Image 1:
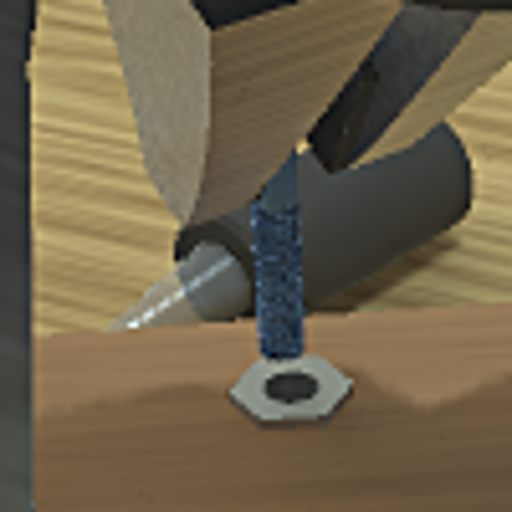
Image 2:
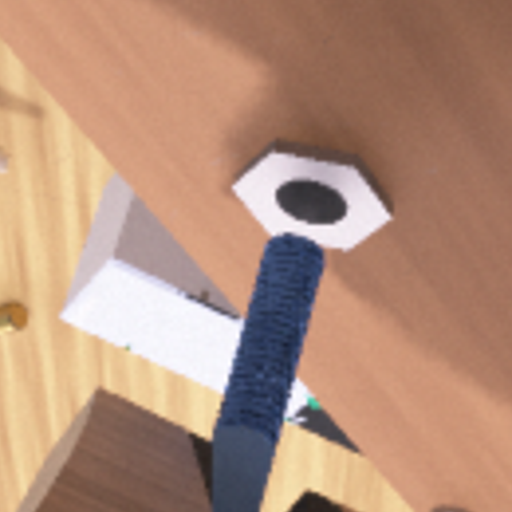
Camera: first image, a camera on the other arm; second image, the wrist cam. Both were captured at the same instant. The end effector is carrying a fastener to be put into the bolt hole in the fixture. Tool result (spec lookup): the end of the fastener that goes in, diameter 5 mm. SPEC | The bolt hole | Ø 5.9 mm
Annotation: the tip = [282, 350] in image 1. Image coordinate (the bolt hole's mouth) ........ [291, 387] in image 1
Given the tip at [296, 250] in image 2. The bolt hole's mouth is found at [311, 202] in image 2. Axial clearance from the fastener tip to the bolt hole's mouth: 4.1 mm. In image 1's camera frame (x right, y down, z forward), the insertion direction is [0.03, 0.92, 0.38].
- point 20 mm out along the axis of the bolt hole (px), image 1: [282, 218]
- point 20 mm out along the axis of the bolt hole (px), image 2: [253, 418]
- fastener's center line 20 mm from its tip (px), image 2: [236, 471]
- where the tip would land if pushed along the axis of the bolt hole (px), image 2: [307, 209]
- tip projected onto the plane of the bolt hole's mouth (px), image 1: [284, 383]

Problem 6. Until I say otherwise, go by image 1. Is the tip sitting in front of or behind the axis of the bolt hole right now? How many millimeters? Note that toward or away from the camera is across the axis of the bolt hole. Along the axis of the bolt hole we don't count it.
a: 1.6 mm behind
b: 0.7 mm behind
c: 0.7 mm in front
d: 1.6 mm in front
b

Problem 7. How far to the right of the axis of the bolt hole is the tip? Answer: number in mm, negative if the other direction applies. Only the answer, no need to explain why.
-0.7

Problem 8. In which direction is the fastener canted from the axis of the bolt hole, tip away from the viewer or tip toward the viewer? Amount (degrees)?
0°
